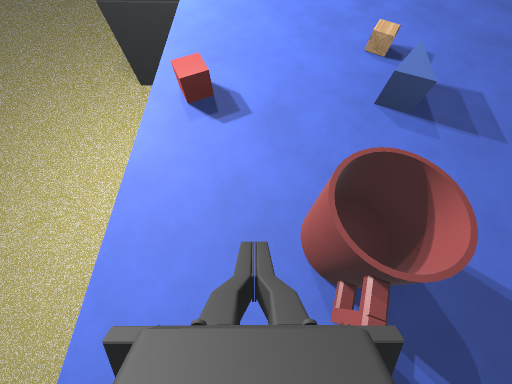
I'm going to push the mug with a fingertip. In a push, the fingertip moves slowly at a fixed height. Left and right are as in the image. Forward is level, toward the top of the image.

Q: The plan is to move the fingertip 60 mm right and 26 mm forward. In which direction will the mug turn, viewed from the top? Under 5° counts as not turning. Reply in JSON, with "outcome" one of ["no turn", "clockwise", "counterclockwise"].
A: {"outcome": "clockwise"}

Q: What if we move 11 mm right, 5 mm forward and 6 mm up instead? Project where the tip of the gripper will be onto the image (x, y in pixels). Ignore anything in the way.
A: [272, 241]

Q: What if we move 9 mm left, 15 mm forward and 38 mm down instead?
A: [243, 241]
